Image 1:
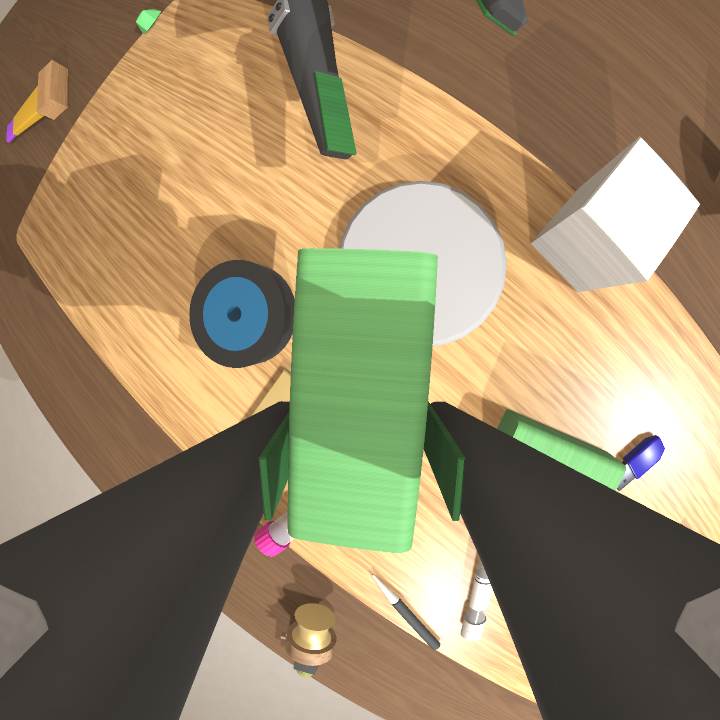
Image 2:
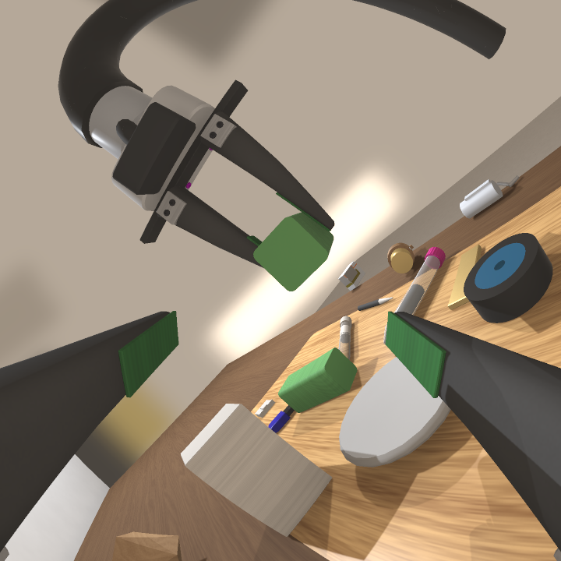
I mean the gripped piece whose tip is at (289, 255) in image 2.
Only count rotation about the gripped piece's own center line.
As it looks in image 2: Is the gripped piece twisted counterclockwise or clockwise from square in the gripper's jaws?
clockwise
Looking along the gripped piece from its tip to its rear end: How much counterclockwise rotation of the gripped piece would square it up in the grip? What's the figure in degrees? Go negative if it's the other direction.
+8.5
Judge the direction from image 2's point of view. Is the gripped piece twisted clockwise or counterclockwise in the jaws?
clockwise
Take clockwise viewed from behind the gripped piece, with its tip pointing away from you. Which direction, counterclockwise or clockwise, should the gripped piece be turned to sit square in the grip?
clockwise
